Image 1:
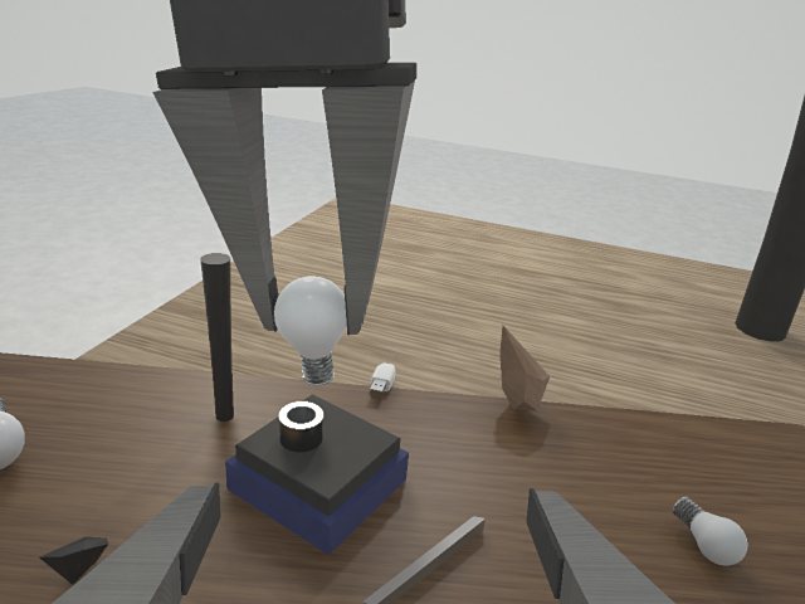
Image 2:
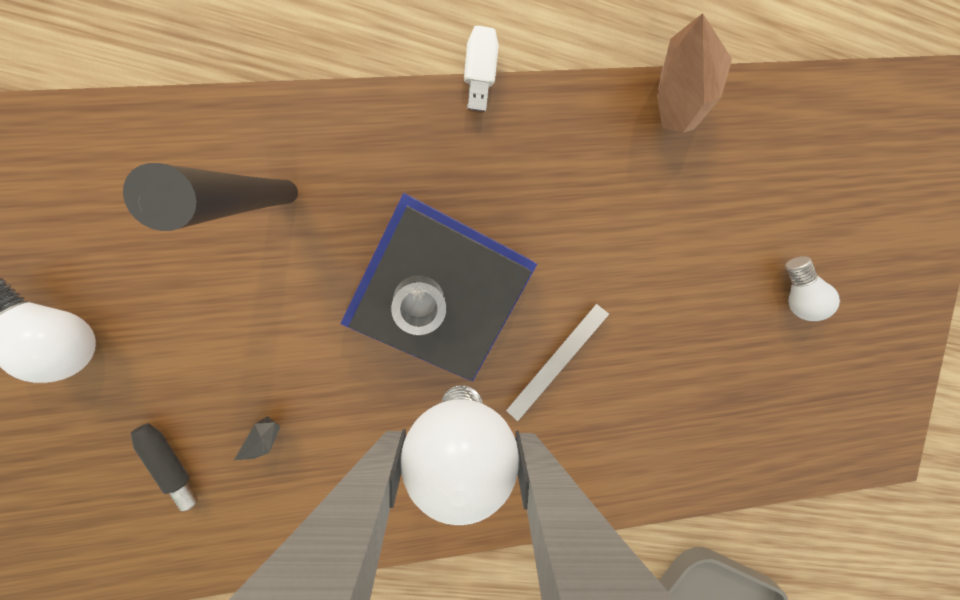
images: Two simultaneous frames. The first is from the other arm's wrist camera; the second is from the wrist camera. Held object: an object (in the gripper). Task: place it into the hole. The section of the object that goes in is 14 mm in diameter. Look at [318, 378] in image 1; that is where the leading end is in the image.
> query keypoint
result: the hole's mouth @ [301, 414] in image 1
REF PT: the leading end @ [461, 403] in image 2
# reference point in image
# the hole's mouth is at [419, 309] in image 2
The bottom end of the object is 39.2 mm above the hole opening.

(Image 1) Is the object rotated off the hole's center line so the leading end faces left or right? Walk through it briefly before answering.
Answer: Leading end at [318, 378]
30 mm back along its center line: [312, 318]
If it were straight, that would be at [320, 318]
The difference has a component of 7.5 px left
At about 2.38 px/mm, that's 7.5 / 2.38 = 3.2 mm
Its tail end leans asin(3.2 / 30) = 6° that way, so its leading end points right
So: Right
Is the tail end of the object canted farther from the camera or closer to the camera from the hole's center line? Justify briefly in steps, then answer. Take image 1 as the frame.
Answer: If it were straight, the object would be seen about 56° from end-on
It's seen about 58° from end-on
Its tail end leans 58 - 56 = 2° farther from the camera, so its leading end points closer to the camera
So: Farther
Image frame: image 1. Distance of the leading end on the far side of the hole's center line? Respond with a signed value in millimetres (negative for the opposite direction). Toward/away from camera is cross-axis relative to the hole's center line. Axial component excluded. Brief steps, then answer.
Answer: Image 1: leading end at [318, 378], hole at [301, 414]
Image 2: leading end at [461, 403], hole at [419, 309]
Let g be the gap along the axis, d the offset away from image 1's camera, and s the offset to the right in image 1
s ≈ 7.9 mm
In image 1 it looks 16.0 mm out along the axis: 0.8 g + 0.6 d - 0.01 s = 16.0
In image 2 it looks 32.2 mm out along the axis: 0.27 g - 0.93 d - 0.24 s = 32.2
Solving: g = 39.1 mm, d = -25.3 mm
So: -25.3
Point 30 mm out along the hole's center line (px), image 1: [301, 364]
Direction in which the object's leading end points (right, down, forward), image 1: [0.03, 0.90, 0.43]
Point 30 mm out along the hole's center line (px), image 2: [419, 332]
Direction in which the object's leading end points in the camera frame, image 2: [-0.03, -0.24, 0.97]
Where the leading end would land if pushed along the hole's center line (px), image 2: [452, 359]
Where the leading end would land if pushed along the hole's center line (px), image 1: [317, 447]
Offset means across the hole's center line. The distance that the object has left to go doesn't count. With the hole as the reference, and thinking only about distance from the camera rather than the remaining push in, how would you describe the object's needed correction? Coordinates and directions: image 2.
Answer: Closer to the camera
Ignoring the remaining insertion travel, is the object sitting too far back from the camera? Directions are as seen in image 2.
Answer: Yes.
